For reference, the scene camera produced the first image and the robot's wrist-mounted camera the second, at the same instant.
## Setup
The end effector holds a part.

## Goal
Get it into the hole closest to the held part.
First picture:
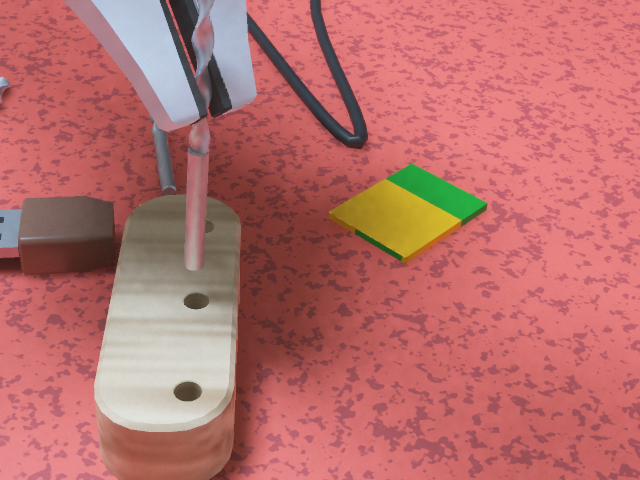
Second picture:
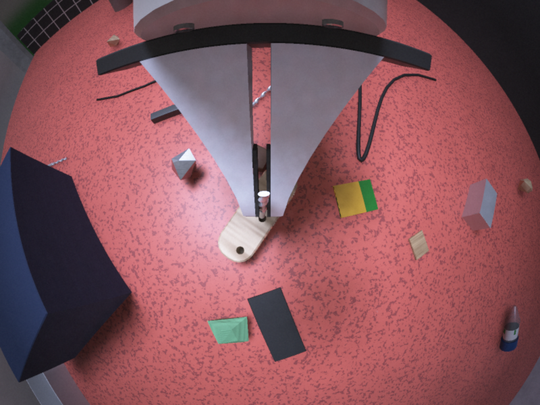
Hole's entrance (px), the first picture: (196, 300)
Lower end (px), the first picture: (193, 266)
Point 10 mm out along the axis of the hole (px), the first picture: (195, 259)
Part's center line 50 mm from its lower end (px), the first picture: (203, 19)
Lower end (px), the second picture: (261, 215)
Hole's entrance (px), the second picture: (262, 218)
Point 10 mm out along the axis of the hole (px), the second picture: (261, 216)
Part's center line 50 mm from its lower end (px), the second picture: (263, 198)
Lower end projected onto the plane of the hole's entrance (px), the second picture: (262, 217)
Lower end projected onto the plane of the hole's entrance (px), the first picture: (194, 298)
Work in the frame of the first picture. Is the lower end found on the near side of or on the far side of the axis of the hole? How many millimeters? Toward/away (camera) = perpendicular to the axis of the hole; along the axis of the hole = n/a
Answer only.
0 mm
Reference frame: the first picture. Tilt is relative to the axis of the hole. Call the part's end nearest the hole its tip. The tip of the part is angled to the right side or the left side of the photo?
It is angled to the left side.
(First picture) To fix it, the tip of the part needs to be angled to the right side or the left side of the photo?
It needs to be angled to the right side.
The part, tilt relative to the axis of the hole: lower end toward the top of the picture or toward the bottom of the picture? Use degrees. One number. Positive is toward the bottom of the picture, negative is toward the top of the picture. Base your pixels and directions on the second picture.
-1
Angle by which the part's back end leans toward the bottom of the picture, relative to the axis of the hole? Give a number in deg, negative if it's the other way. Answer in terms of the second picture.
1
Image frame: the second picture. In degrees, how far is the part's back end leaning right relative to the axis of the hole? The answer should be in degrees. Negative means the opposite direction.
2
